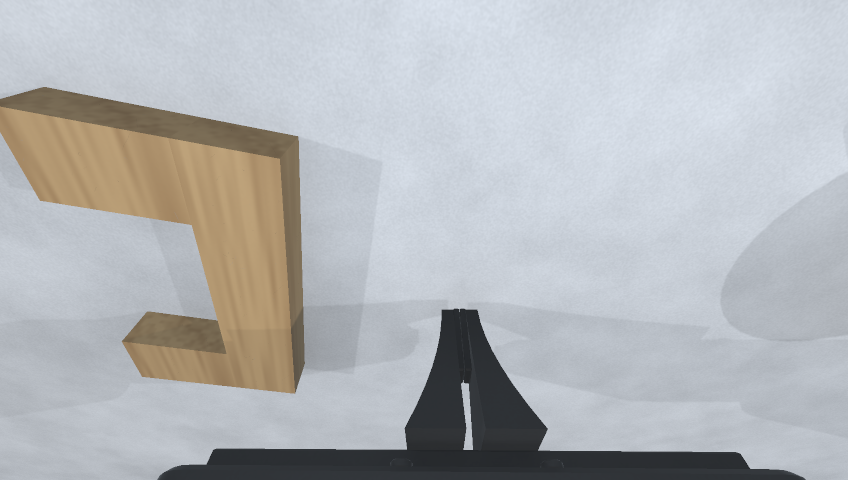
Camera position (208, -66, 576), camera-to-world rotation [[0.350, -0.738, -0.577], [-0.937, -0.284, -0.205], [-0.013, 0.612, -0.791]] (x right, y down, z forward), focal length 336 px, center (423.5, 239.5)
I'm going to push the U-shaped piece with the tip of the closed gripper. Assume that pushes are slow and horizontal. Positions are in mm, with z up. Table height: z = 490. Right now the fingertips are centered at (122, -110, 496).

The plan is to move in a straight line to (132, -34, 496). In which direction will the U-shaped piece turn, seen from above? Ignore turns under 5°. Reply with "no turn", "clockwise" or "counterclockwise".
counterclockwise
